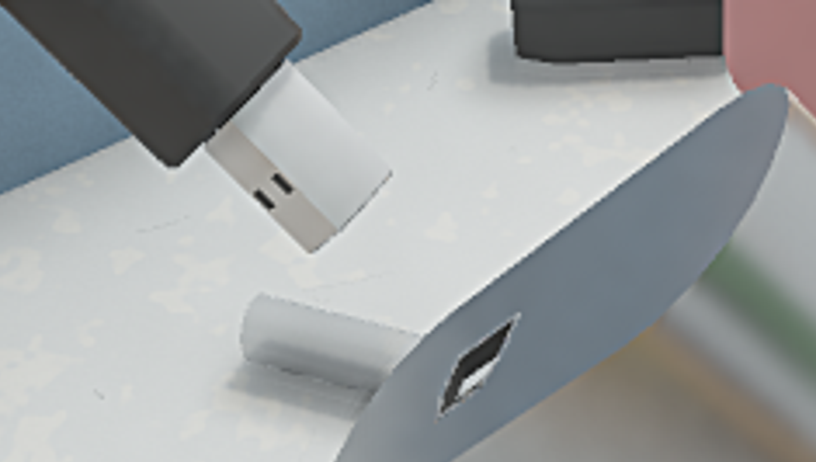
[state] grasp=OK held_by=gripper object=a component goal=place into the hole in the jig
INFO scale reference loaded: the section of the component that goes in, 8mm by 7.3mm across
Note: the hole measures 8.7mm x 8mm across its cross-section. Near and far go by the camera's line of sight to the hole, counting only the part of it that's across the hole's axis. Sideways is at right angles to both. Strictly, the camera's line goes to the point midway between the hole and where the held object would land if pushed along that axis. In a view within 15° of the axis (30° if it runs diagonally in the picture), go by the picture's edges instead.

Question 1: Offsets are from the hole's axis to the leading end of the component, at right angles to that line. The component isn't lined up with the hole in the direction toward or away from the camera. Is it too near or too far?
Too near

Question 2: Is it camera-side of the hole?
Yes.

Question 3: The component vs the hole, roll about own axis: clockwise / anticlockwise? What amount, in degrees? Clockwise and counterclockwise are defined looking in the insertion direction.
clockwise, 9°

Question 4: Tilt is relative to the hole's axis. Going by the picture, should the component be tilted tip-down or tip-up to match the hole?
tip-up

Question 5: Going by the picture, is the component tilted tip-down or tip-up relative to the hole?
tip-down

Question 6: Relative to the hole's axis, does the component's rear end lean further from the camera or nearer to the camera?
further

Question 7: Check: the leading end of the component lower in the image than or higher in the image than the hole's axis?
higher

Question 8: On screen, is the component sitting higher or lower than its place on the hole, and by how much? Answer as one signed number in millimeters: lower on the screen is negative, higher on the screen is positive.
+3.4 mm
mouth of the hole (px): [473, 369]
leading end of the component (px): [349, 216]
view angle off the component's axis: 85°
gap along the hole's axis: 17.3 mm
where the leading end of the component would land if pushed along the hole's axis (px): [508, 348]
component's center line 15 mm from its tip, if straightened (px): [198, 90]
